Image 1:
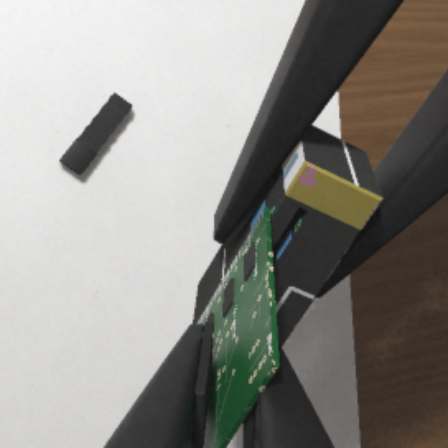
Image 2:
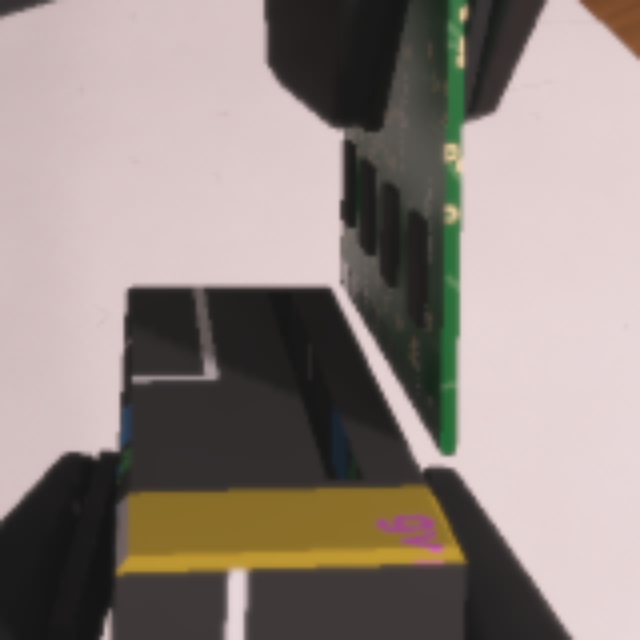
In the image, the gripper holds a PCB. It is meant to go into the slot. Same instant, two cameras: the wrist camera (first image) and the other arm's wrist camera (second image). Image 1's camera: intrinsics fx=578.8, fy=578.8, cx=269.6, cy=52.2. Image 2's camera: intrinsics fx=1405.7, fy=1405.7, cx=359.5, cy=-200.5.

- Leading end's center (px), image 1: (225,279)
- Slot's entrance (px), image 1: (257,281)
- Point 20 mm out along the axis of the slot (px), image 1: (257,328)
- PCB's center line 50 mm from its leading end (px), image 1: (217,419)
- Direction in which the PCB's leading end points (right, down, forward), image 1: [-0.04, -0.31, 0.95]
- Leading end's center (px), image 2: (387,354)
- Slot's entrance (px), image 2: (306,368)
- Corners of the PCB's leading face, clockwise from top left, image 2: (340,285), (352,285), (454,452), (438,452)
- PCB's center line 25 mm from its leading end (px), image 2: (392,136)
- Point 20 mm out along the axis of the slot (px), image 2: (314,187)
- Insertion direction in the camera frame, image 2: [-0.04, 1.00, -0.07]
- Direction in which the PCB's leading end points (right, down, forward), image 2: [-0.02, 1.00, -0.07]
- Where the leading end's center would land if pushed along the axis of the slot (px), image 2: (387,356)
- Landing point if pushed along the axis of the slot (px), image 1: (225,278)
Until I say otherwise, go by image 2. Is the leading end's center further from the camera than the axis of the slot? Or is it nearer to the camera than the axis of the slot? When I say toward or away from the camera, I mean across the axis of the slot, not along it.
Further
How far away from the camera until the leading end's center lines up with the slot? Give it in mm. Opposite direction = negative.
-5.2
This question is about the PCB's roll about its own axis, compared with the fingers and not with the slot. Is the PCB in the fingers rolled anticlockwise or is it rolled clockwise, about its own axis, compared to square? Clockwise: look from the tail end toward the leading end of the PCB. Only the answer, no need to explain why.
Clockwise
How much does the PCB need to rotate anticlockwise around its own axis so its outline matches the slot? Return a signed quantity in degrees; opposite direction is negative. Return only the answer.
-1.2
